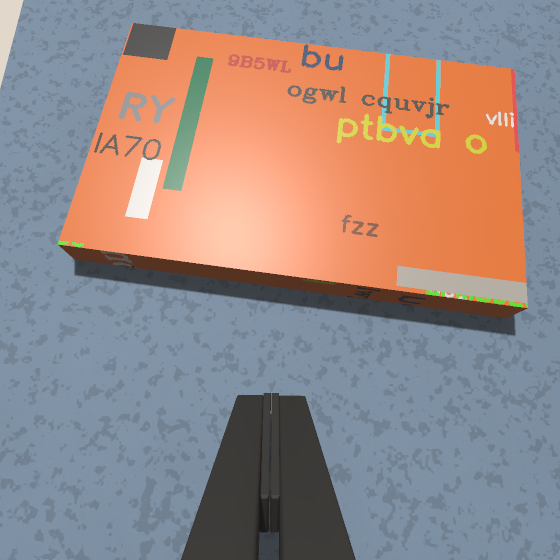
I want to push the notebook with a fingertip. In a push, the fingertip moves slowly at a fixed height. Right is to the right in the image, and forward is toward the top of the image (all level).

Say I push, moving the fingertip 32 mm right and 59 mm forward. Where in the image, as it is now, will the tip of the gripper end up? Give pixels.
(367, 226)

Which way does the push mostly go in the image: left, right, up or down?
up

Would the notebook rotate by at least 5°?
Yes.

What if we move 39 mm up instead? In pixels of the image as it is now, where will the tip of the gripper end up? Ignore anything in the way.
(271, 397)

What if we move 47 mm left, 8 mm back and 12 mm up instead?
(87, 439)
